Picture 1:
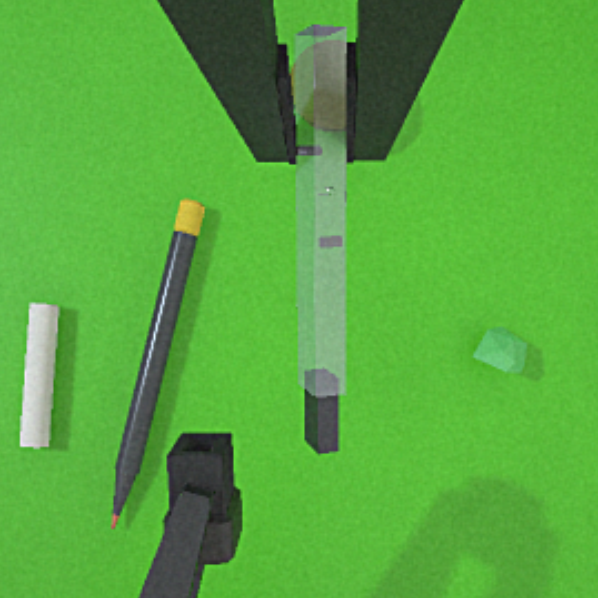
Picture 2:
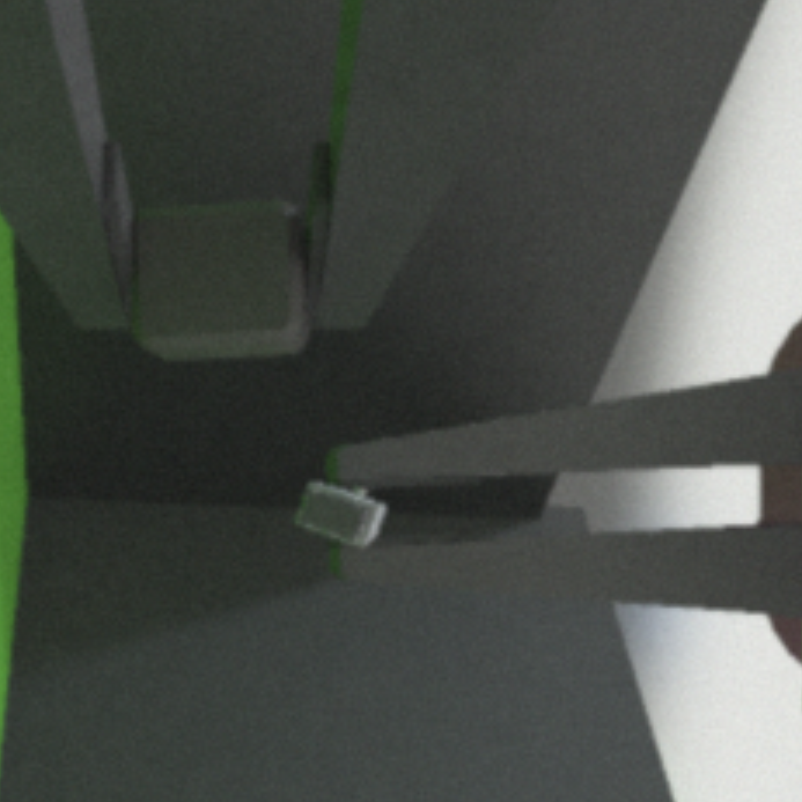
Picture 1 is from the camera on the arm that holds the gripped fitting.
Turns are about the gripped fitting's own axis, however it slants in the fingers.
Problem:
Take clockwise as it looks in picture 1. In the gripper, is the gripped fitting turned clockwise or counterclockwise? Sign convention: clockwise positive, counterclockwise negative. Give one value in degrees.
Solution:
-22
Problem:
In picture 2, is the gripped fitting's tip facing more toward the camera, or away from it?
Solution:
Toward
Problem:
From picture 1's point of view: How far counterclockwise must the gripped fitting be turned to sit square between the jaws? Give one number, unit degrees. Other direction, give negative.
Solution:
-22
